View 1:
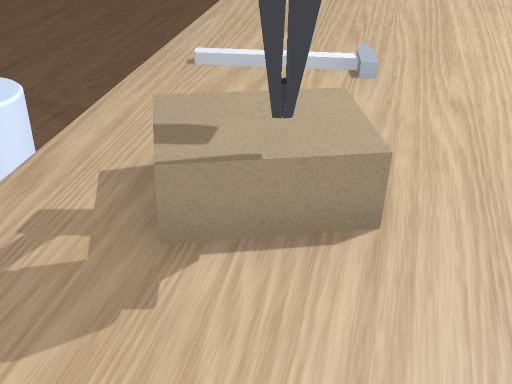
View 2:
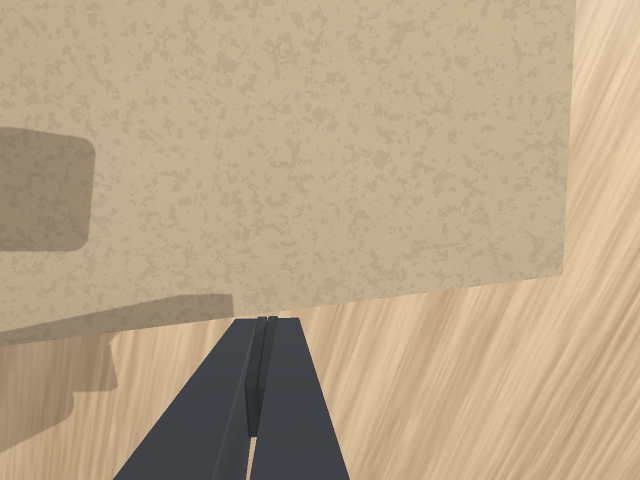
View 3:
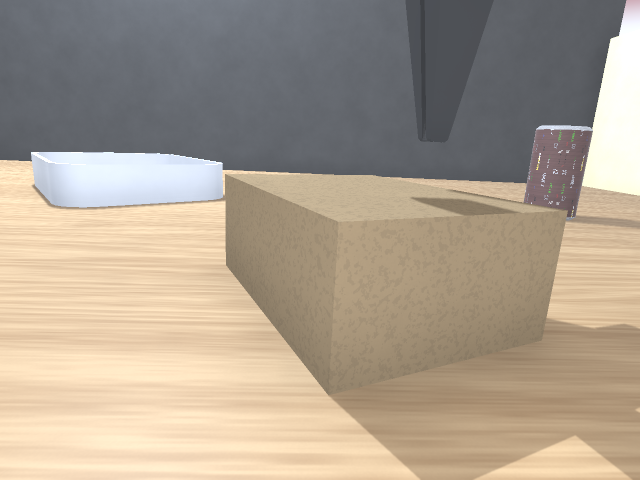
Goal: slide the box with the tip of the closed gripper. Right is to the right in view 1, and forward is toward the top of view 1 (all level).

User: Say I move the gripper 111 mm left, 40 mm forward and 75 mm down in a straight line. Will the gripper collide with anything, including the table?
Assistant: Yes.
